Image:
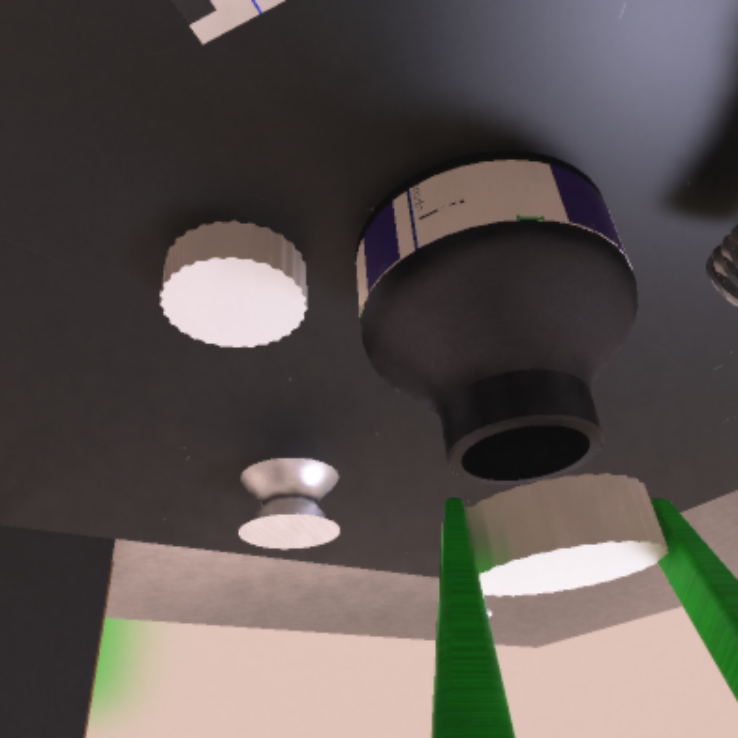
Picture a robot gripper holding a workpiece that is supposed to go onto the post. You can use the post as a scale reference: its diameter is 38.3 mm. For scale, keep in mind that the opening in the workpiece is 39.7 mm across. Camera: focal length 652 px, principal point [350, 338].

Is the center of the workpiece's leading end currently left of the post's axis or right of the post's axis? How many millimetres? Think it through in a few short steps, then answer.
Leading end at [548, 509], post at [524, 455]
Gap along the axis ≈ 14.8 mm
Pushed straight on, it lands at [535, 451]
Its miss has a component of 10.8 px right
Scale that way ≈ 4.17 px/mm
Offset = 10.8 / 4.17 = 2.6 mm
So: right, 2.6 mm
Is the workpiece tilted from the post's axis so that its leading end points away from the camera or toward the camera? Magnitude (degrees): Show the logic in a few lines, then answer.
If it were straight, the workpiece would be seen about 71° from end-on
It's seen about 74° from end-on
Its tail end leans 74 - 71 = 3° away from the camera, so its leading end points toward the camera
So: toward, 3°
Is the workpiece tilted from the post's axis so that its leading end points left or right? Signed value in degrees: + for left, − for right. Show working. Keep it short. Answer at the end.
Leading end at [548, 509]
10 mm back along its center line: [561, 553]
If it were straight, that would be at [558, 553]
The difference has a component of 2.1 px right
At about 4.63 px/mm, that's 2.1 / 4.63 = 0.5 mm
Its tail end leans asin(0.5 / 10) = 3° that way, so its leading end points left
So: 3
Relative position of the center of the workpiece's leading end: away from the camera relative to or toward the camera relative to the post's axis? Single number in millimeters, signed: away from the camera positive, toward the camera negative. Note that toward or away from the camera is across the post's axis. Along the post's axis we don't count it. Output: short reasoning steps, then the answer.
Leading end at [548, 509], post at [524, 455]
Gap along the axis ≈ 14.8 mm
Pushed straight on, it lands at [535, 451]
Its miss has a component of 1.7 px toward the camera
Scale that way ≈ 1.68 px/mm
Offset = 1.7 / 1.68 = 1.0 mm
So: -1.0
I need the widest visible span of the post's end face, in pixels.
152 px
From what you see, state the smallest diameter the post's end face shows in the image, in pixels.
61 px
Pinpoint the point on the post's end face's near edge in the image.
[516, 422]
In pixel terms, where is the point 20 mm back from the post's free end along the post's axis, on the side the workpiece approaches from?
[542, 534]
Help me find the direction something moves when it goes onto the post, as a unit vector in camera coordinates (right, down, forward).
[-0.05, -0.81, 0.58]
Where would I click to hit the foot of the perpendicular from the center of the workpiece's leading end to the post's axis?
[537, 513]
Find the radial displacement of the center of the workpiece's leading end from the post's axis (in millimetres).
2.8 mm
